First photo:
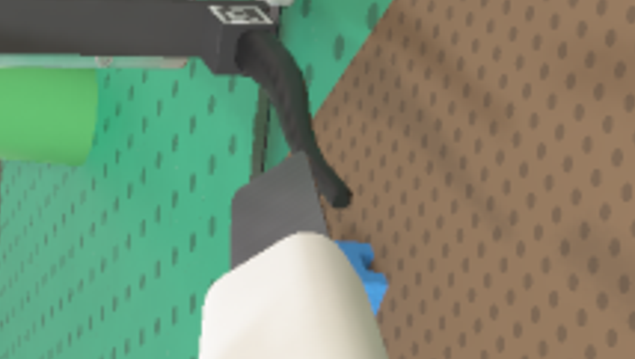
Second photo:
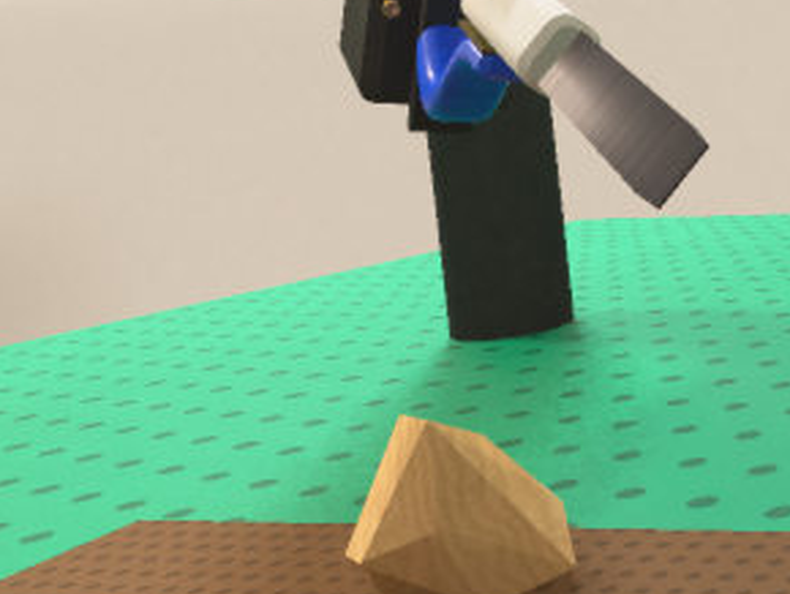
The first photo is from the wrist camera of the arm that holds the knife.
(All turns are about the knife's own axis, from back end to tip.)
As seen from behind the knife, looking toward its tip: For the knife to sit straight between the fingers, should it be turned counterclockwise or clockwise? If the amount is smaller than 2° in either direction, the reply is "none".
Clockwise
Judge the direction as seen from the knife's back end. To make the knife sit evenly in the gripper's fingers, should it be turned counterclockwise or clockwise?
Clockwise
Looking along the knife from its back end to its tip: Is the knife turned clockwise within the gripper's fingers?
No
